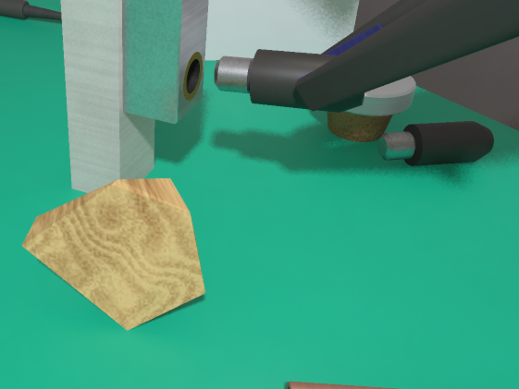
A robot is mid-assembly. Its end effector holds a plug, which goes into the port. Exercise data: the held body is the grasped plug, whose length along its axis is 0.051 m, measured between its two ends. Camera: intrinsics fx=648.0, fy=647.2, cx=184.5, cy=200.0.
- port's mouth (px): [193, 76]
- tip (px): [217, 72]
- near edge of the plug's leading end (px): [214, 72]
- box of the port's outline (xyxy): [186, 58, 199, 93]
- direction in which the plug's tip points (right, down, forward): [-0.95, -0.15, 0.29]
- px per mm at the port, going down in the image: 2.8
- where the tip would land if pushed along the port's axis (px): [193, 68]
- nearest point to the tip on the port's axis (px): [216, 81]
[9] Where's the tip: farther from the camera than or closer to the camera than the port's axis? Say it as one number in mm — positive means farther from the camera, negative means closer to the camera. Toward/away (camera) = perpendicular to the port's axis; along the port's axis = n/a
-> -1.3
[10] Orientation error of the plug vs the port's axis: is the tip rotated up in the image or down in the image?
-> down
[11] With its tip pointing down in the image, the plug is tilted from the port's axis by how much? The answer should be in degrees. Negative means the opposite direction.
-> 6
